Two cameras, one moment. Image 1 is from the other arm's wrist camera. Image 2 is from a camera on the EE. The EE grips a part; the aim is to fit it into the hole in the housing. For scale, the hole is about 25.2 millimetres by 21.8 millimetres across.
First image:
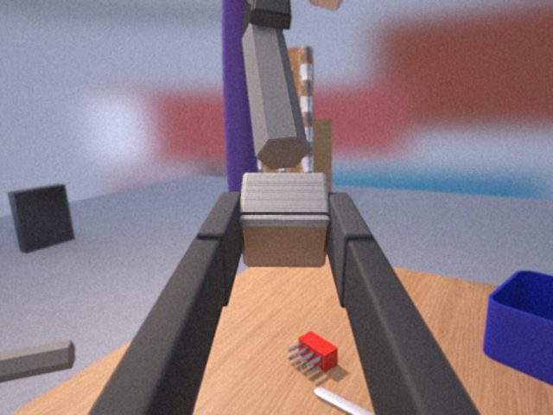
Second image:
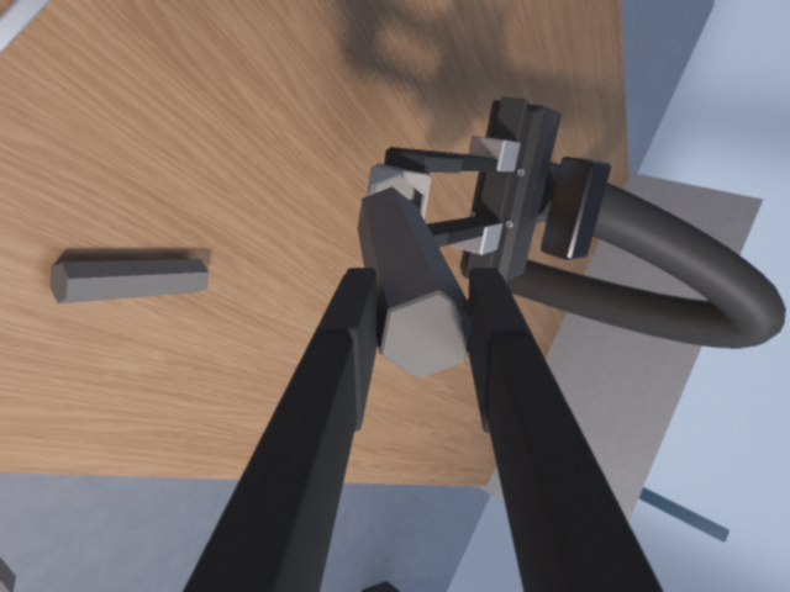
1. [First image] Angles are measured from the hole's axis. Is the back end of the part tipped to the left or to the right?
left

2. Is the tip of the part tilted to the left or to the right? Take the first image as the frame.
The tip is tilted to the right.

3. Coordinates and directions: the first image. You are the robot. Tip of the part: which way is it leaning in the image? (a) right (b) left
a

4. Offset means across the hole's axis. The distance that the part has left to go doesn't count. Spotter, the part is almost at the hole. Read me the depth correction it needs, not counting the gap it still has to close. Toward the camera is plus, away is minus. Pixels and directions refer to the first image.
+2.2 mm

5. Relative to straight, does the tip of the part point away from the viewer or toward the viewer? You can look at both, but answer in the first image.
away

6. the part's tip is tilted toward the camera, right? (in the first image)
no

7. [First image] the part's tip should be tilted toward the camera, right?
yes

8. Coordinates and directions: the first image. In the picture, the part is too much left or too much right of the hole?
Too much left

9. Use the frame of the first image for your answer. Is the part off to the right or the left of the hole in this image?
The left

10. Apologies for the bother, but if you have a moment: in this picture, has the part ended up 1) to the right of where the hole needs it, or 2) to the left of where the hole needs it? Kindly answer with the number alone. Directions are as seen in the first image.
2
